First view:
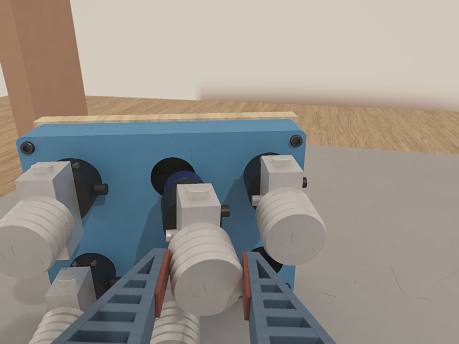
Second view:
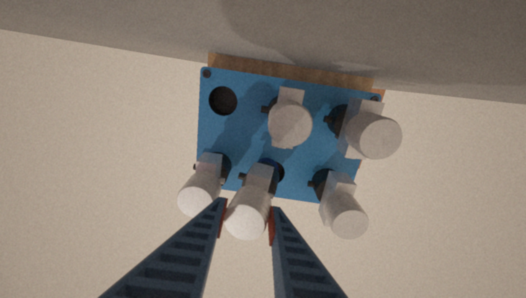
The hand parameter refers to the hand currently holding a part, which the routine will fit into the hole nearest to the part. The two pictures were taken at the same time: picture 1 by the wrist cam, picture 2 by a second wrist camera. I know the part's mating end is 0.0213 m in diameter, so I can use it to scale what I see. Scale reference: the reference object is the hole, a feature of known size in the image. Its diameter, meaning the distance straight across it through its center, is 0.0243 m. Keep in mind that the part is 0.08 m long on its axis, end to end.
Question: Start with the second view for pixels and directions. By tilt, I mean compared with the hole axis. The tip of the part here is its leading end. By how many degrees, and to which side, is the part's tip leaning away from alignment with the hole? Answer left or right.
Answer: 8.7 degrees, right
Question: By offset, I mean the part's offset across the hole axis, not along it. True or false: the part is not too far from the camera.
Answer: True
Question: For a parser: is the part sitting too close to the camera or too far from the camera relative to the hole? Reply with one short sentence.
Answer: It is too close to the camera.
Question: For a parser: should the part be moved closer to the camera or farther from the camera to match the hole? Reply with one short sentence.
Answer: It should be moved farther from the camera.
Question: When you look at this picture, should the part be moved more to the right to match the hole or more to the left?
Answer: right
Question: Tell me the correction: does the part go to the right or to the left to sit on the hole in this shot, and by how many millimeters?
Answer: To the right, 4 millimeters
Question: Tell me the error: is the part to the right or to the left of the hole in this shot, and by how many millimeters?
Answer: To the left, 4 millimeters
